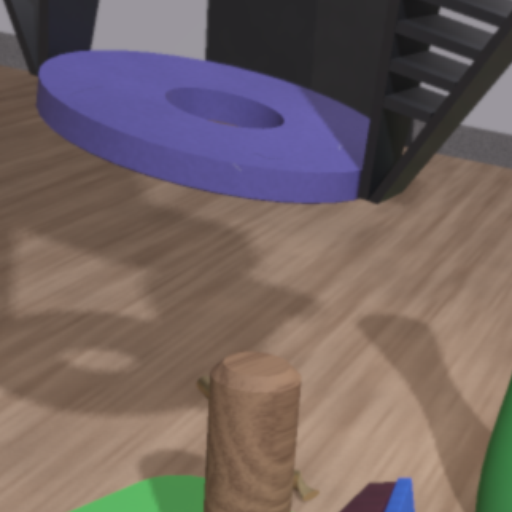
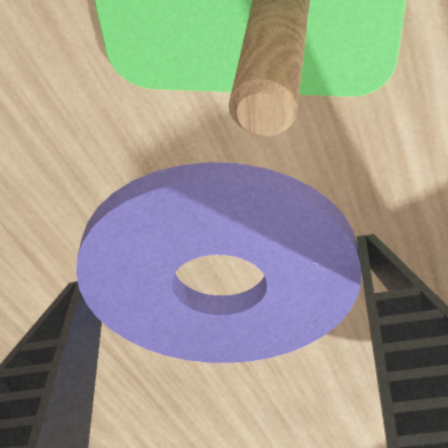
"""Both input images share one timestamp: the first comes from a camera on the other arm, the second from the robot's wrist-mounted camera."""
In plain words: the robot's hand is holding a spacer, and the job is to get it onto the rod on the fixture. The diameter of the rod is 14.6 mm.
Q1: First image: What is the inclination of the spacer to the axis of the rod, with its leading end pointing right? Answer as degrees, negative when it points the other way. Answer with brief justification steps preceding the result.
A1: Leading end at (220, 138)
10 mm back along its center line: (230, 72)
If it were straight, that would be at (224, 69)
The difference has a component of 7.0 px right
At about 7.21 px/mm, that's 7.0 / 7.21 = 1.0 mm
Its rear end leans asin(1.0 / 10) = 6° that way, so its leading end points left
Answer: -6

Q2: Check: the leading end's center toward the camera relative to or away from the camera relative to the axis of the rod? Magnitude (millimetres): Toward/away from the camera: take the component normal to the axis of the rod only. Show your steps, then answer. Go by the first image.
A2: The first image: leading end at (220, 138), rod at (257, 363)
The second image: leading end at (220, 266), rod at (261, 114)
Let g be the gap along the axis, d the offset away from the first image's camera, and s the offset to the right in the first image
s ≈ -7.3 mm
In the first image it looks 33.1 mm out along the axis: 0.93 g + 0.37 d + 0.01 s = 33.1
In the second image it looks 28.2 mm out along the axis: 0.61 g - 0.52 d - 0.6 s = 28.2
Solving: g = 36.7 mm, d = -2.7 mm
Answer: toward, 2.7 mm

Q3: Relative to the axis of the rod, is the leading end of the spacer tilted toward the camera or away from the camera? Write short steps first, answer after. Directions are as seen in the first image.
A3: Leading end at (220, 138)
10 mm back along its center line: (230, 72)
If it were straight, that would be at (224, 69)
The difference has a component of 0.9 px toward the camera
At about 1.18 px/mm, that's 0.9 / 1.18 = 0.8 mm
Its rear end leans asin(0.8 / 10) = 5° that way, so its leading end points away from the camera
Answer: away
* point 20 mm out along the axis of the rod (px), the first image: (264, 246)
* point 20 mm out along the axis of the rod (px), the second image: (250, 178)
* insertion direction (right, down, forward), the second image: [0.12, -0.75, 0.64]
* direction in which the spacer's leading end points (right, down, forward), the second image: [0.00, -0.75, 0.66]
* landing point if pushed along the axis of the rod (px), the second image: (244, 139)
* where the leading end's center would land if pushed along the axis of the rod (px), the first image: (210, 366)

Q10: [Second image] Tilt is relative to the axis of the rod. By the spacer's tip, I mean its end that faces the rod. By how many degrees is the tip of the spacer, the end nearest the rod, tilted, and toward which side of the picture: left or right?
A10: 7° to the left

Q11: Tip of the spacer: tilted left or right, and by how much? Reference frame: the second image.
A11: Left by 7°

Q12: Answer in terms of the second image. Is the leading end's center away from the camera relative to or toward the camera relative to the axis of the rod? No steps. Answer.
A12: away
